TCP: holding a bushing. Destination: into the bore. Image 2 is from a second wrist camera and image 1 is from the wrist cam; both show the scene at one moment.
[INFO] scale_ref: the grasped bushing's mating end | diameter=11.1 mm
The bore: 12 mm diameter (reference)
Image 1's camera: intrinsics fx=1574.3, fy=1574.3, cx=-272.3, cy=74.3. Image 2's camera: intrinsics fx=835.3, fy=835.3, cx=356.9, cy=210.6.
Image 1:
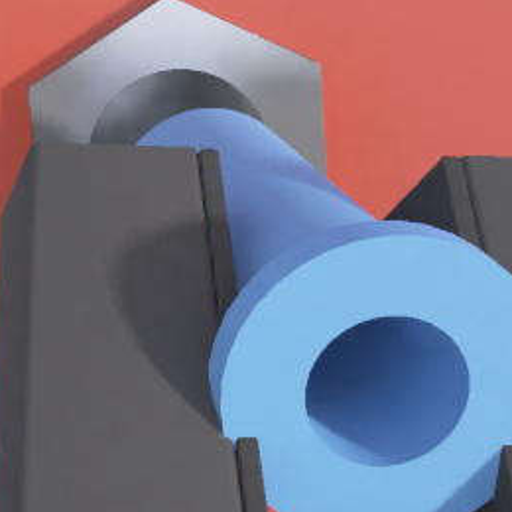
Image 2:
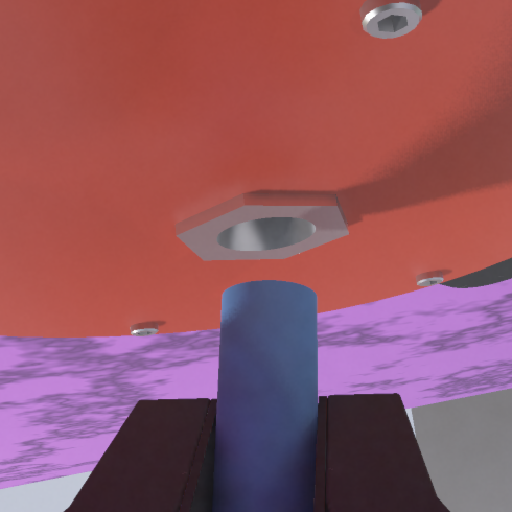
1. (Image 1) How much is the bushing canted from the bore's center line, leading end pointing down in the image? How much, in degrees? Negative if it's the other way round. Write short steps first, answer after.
Leading end at [205, 193]
20 mm back along its center line: [319, 318]
If it were straight, that would be at [274, 273]
The difference has a component of 44.2 px down in the image
At about 19.37 px/mm, that's 44.2 / 19.37 = 2.3 mm
Its back end leans asin(2.3 / 20) = 7° that way, so its leading end points up in the image
Answer: -7
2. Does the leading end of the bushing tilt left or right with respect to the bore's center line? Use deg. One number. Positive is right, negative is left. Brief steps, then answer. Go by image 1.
Leading end at [205, 193]
20 mm back along its center line: [319, 318]
If it were straight, that would be at [274, 273]
The difference has a component of 48.7 px right
At about 20.62 px/mm, that's 48.7 / 20.62 = 2.4 mm
Its back end leans asin(2.4 / 20) = 7° that way, so its leading end points left
Answer: -7
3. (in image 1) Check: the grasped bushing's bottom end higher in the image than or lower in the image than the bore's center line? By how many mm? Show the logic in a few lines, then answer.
Leading end at [205, 193], bore at [178, 156]
Gap along the axis ≈ 8.0 mm
Pushed straight in, it lands at [185, 169]
Its miss has a component of 12.2 px down in the image
Scale that way ≈ 14.55 px/mm
Offset = 12.2 / 14.55 = 0.8 mm
Answer: 0.8 mm lower
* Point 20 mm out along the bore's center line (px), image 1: [235, 221]
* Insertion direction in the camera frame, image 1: [0.13, -0.13, 0.98]
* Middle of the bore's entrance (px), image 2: [266, 234]
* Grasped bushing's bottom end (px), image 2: [269, 297]
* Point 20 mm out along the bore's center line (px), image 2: [286, 400]
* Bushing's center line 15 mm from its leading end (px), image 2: [267, 426]
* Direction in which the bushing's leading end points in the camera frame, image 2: [-0.03, -0.90, 0.44]
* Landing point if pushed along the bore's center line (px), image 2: [262, 233]
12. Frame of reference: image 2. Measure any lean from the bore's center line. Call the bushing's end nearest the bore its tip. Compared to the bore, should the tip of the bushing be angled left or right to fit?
Left.
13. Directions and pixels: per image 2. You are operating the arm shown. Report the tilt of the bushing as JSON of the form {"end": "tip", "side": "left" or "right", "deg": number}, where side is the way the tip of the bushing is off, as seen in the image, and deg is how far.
{"end": "tip", "side": "right", "deg": 7}
